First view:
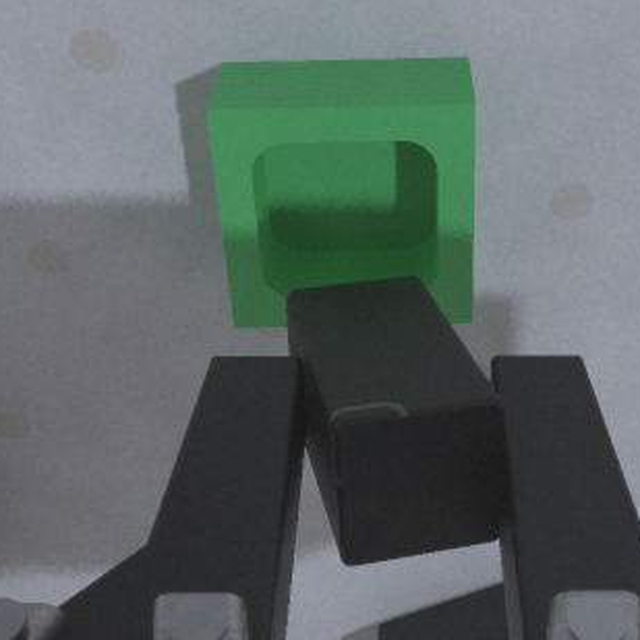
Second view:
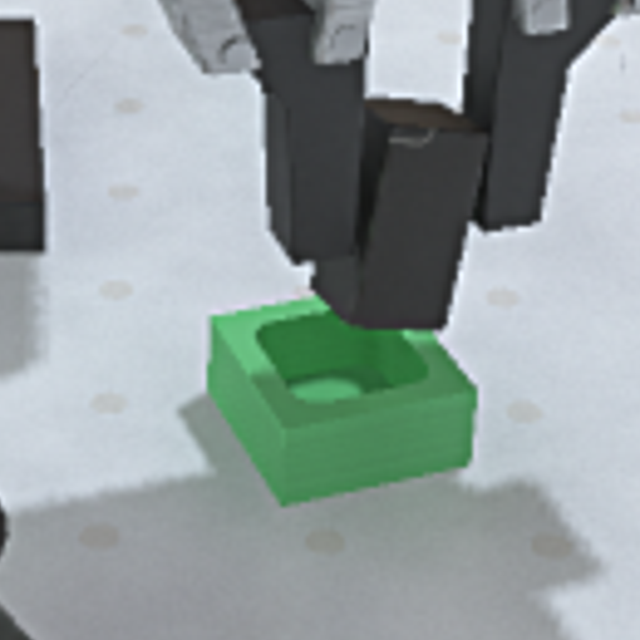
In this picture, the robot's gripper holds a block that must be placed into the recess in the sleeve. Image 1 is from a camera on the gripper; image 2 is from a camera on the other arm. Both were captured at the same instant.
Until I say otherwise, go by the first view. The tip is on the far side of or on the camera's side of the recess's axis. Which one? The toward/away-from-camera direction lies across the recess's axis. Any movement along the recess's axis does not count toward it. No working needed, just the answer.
far side

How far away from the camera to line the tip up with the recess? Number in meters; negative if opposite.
-0.0085

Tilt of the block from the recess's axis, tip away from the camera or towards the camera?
away

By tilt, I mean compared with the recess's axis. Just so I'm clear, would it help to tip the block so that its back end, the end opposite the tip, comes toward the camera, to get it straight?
No

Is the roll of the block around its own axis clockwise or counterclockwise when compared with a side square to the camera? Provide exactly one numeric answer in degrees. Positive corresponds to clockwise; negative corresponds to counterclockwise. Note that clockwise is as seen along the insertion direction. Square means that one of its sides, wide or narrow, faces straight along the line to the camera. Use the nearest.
20.2

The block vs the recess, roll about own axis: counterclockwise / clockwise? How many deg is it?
clockwise, 1.3°

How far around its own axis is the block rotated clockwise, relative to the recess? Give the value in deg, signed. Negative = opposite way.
1.3

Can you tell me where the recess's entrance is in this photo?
(347, 223)

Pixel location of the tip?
(356, 343)

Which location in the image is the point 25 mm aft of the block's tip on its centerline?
(409, 457)

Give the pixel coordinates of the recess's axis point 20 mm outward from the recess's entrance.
(340, 320)

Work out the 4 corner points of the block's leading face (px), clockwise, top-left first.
(284, 289), (421, 272), (423, 393), (292, 412)

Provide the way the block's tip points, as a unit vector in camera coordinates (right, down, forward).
[-0.24, -0.37, 0.90]

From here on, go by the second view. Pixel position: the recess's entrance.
(340, 352)

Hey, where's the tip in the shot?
(375, 310)

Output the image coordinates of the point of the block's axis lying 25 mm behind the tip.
(411, 146)

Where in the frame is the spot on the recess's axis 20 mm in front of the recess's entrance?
(347, 238)

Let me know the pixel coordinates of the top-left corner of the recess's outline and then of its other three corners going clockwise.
(245, 326), (377, 301), (438, 378), (301, 407)

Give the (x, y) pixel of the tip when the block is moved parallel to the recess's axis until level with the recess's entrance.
(370, 382)

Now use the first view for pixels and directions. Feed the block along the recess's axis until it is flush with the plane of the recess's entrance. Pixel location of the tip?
(359, 282)

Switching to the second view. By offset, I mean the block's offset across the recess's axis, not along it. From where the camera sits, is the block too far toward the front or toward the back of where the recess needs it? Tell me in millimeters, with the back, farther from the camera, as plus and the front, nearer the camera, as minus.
-7.3 mm

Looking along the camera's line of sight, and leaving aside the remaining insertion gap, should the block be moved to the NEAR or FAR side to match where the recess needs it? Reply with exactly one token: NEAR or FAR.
FAR
